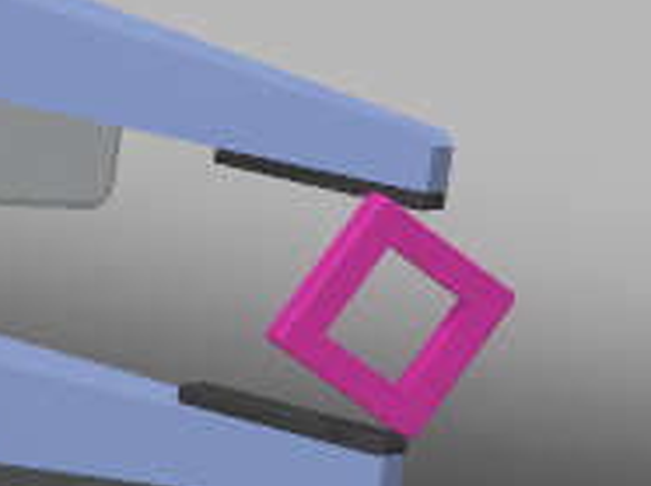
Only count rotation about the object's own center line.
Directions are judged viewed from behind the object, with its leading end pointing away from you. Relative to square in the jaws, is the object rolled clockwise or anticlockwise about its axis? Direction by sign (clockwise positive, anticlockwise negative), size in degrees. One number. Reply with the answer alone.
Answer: -29
